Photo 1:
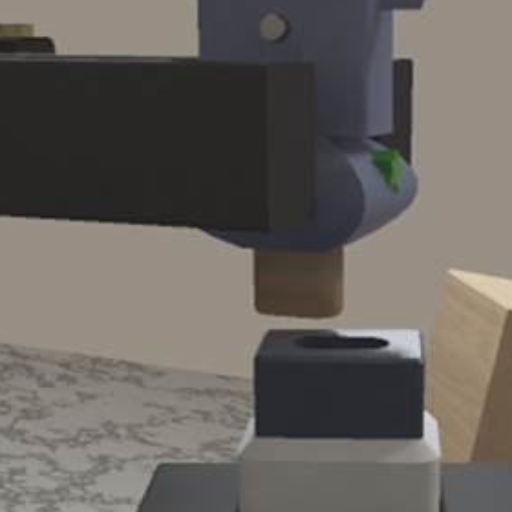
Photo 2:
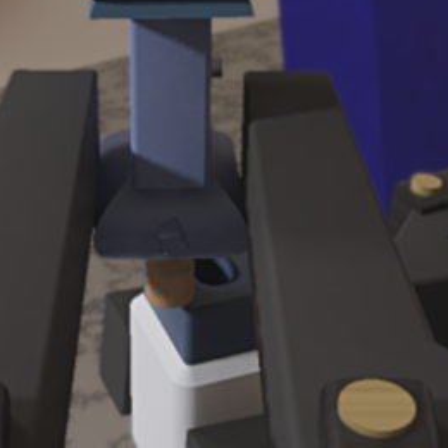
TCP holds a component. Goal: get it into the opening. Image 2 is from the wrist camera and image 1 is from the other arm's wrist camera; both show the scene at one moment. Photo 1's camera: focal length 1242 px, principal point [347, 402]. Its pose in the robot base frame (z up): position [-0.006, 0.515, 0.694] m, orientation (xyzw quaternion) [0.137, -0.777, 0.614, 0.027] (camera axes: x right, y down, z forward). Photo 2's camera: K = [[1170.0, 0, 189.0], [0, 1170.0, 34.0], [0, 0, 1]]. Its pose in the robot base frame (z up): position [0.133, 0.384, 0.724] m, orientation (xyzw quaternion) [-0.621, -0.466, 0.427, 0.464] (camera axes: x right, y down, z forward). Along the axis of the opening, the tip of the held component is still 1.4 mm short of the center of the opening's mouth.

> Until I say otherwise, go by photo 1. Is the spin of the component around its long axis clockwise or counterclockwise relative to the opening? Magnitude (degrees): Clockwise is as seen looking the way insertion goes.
18 degrees clockwise
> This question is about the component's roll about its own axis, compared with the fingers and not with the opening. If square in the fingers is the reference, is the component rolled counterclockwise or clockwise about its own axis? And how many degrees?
2 degrees counterclockwise
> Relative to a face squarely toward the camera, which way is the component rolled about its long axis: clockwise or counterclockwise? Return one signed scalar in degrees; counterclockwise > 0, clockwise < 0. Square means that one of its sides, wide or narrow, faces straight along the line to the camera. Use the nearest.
-23
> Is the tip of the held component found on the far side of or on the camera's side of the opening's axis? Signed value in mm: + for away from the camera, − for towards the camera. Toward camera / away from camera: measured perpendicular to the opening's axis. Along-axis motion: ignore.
6.8
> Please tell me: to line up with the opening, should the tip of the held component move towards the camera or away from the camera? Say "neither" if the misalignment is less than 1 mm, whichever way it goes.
towards
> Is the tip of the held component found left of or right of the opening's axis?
left
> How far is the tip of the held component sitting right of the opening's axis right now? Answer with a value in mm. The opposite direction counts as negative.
-4.0
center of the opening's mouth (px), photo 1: [341, 342]
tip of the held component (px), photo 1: [298, 312]
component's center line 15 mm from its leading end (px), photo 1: [296, 152]
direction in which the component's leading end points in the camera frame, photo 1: [0.00, 0.96, 0.27]
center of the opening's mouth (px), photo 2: [210, 263]
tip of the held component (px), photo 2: [169, 285]
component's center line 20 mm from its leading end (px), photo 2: [168, 120]
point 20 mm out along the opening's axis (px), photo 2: [212, 105]
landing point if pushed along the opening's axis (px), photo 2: [169, 296]
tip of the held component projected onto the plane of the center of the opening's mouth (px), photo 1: [298, 326]
